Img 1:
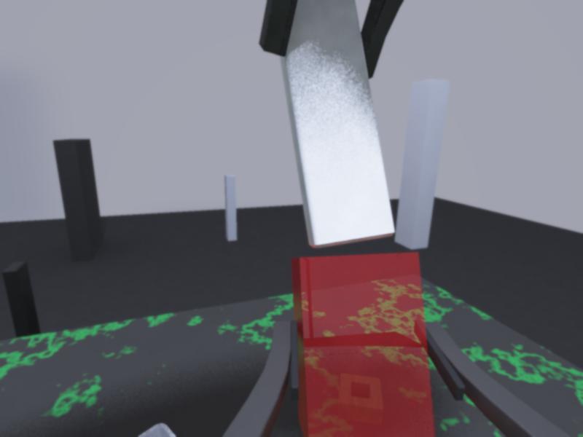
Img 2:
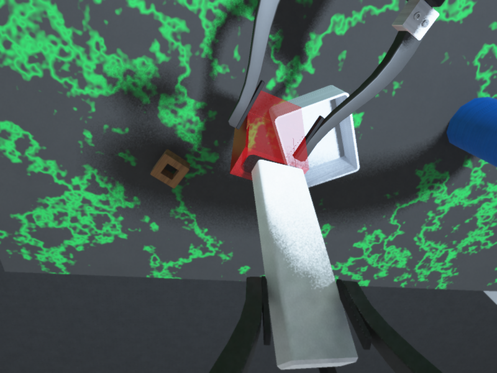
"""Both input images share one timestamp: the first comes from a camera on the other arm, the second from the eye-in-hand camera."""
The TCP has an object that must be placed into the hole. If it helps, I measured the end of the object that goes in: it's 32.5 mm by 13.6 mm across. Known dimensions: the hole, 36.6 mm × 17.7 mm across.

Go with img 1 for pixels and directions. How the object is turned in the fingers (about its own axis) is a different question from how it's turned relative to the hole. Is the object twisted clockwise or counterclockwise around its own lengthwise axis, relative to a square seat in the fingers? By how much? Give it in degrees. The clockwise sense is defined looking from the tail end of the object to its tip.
Clockwise, 21 degrees
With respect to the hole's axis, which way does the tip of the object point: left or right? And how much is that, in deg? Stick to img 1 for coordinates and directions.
Right, 5 degrees
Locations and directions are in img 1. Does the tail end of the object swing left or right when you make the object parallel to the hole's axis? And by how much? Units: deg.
Right, 5 degrees
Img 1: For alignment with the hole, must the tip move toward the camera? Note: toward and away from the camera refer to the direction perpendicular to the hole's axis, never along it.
No
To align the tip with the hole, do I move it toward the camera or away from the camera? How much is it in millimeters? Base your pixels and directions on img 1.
Away, 9.0 mm
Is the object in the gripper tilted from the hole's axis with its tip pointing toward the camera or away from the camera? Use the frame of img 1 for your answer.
Away
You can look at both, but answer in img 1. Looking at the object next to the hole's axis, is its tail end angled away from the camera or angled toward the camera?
Toward
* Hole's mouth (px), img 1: (349, 255)
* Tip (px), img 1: (351, 241)
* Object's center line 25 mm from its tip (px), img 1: (341, 180)
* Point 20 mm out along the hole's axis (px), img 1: (346, 209)
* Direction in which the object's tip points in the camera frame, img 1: [0.15, 0.99, -0.04]
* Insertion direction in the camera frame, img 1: [0.05, 0.99, -0.13]
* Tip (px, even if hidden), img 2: (277, 170)
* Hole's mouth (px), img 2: (268, 171)
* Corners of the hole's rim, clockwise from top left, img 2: (249, 154), (298, 171), (285, 186), (239, 171)
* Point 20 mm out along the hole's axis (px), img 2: (268, 194)
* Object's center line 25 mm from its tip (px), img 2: (283, 200)
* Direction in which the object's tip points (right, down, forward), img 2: [-0.09, -0.77, 0.63]
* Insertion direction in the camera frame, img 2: [0.04, -0.78, 0.62]
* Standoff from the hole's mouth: 5.4 mm
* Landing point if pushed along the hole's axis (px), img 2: (276, 164)
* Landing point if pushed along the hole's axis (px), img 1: (352, 255)
